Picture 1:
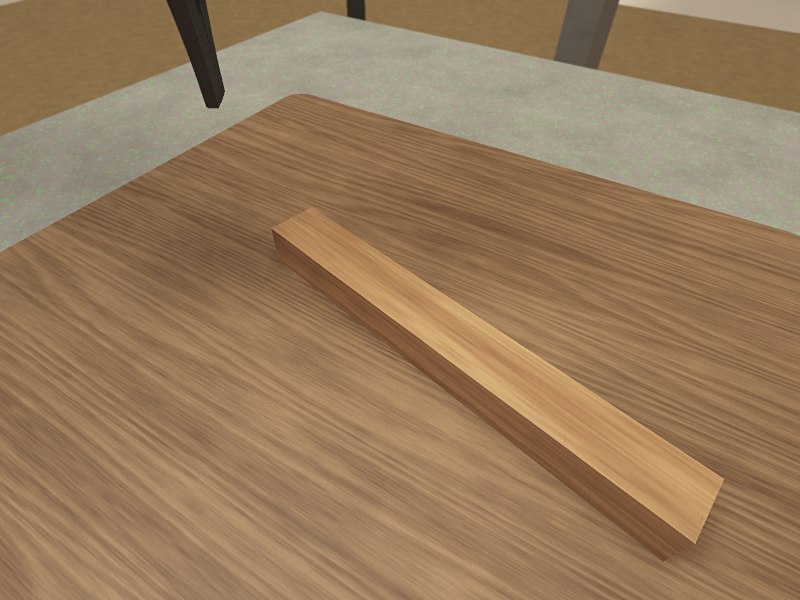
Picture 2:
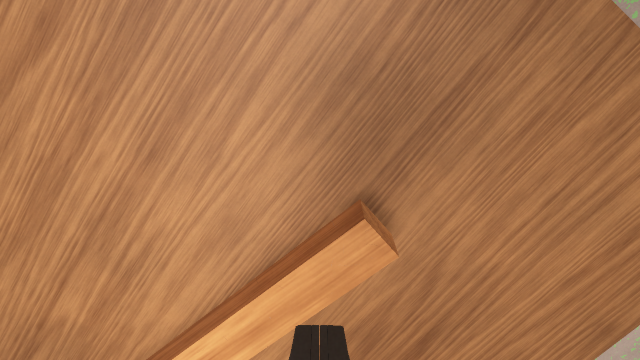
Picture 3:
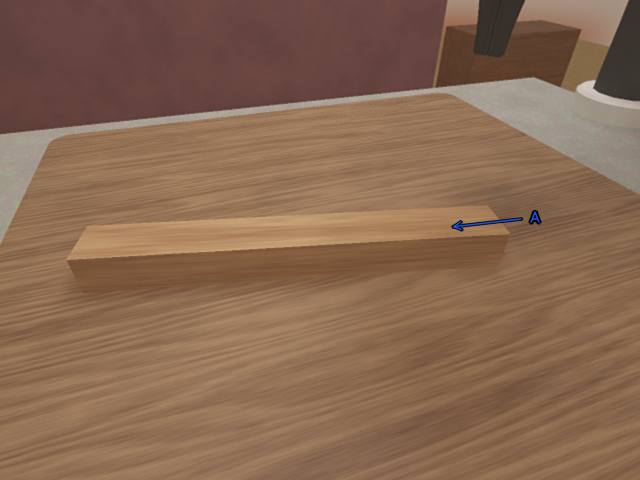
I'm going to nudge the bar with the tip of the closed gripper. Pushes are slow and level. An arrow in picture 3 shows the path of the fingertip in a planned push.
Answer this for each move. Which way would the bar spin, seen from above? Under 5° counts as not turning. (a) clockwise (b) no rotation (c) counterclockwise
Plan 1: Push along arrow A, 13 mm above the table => b
